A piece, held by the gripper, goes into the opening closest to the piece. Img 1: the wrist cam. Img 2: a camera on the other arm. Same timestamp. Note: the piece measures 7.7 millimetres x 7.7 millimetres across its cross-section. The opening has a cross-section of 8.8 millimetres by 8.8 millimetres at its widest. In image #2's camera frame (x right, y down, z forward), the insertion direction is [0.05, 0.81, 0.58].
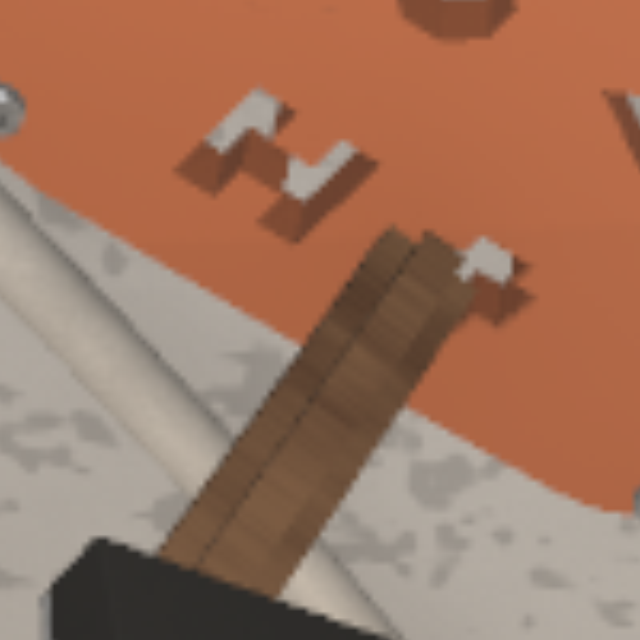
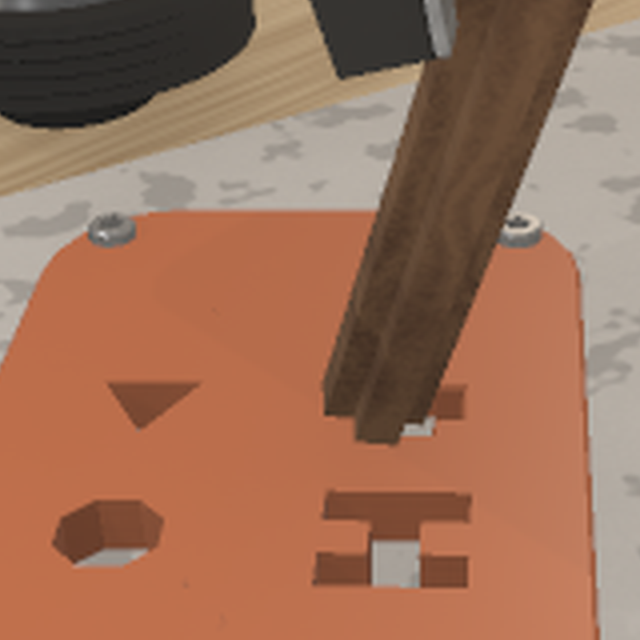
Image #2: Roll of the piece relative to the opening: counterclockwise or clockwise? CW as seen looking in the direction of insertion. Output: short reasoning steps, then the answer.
Across its tip, its midline runs from (323, 398) to (422, 408)
Matched to the opening, that would run from (323, 392) to (422, 414)
So it's rolled about 9° counterclockwise
Answer: counterclockwise
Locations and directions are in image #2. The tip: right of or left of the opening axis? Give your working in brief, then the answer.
Tip at (373, 403), opening at (407, 401)
Gap along the axis ≈ 3.3 mm
Pushed straight in, it lands at (374, 439)
Its miss has a component of 33.8 px left
Scale that way ≈ 12.8 px/mm
Offset = 33.8 / 12.8 = 2.6 mm
Answer: left
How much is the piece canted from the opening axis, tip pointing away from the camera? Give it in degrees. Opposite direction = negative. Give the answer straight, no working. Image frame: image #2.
+16
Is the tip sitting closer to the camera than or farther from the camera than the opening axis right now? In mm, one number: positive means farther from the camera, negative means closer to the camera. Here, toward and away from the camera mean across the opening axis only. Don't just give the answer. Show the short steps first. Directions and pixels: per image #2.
Image #2: tip at (373, 403), opening at (407, 401)
Image #1: tip at (425, 267), opening at (468, 285)
Let g be the gap along the axis, d the offset away from image #2's camera, and s the offset to the right in image #2
s ≈ -2.6 mm
In image #2 it looks -0.1 mm out along the axis: 0.82 g + 0.57 d + 0.01 s = -0.1
In image #1 it looks -3.2 mm across the axis (right is positive): 0.87 d - 0.48 s = -3.2
Solving: g = 3.5 mm, d = -5.1 mm
Answer: -5.1
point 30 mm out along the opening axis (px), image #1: (426, 614)
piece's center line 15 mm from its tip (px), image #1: (323, 418)
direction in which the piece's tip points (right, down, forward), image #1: [0.51, -0.55, 0.66]
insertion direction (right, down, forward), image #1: [0.17, -0.54, 0.82]
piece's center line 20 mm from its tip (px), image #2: (439, 218)
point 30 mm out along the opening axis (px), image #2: (397, 44)
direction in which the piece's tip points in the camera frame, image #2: [-0.20, 0.61, 0.77]
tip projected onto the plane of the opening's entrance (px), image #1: (429, 235)
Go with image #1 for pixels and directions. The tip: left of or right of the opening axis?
left
